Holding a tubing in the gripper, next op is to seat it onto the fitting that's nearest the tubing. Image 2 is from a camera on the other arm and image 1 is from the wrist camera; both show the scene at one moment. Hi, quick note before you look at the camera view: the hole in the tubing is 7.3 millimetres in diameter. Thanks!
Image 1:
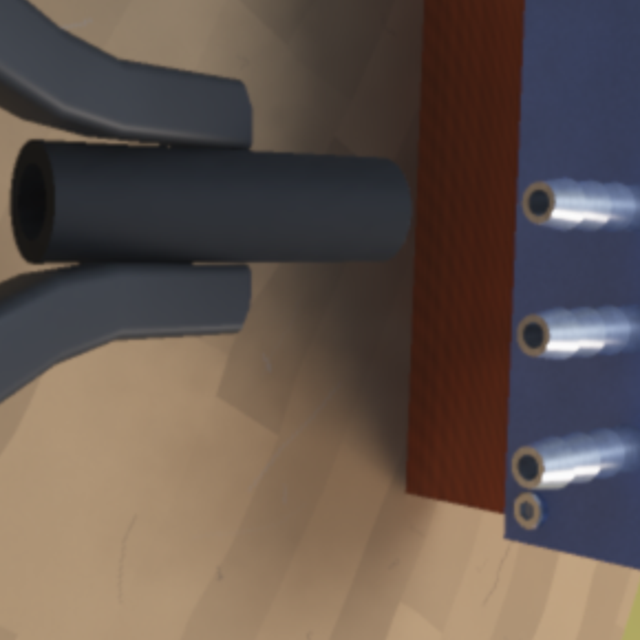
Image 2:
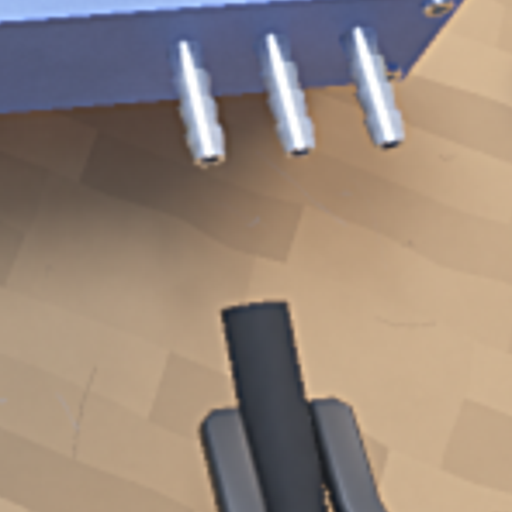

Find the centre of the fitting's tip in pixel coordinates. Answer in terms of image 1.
(538,202)
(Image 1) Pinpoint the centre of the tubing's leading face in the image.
(382,209)
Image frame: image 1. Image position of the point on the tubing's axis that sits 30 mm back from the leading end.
(127,203)
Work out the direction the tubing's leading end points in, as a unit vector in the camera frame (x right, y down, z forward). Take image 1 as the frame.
[0.77, -0.01, 0.64]
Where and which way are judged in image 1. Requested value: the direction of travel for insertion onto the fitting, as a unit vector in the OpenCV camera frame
[0.62, 0.00, 0.78]
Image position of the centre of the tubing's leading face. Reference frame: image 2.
(253,305)
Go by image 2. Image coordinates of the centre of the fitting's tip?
(209,160)
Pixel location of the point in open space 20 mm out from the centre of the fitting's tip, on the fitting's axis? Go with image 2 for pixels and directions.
(234,262)
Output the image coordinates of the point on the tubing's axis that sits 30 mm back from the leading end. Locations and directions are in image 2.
(287,482)
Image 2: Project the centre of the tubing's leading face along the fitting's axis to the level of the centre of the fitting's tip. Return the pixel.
(218,160)
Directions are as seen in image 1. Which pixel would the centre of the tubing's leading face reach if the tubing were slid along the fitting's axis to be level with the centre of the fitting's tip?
(533,216)
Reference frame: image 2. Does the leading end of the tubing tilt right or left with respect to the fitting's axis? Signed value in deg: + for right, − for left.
3
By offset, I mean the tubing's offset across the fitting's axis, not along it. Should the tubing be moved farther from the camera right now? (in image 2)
No
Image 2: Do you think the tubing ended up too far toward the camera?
No
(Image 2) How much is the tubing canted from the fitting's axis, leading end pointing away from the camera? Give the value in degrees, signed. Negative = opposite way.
-12
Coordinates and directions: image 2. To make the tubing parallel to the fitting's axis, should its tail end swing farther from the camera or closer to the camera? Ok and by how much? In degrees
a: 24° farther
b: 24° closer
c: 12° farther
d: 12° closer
d
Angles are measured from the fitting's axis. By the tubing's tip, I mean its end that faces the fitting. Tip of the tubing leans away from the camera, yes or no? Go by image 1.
No
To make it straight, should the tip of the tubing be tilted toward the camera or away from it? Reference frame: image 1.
The tip should be tilted 12° away from the camera.
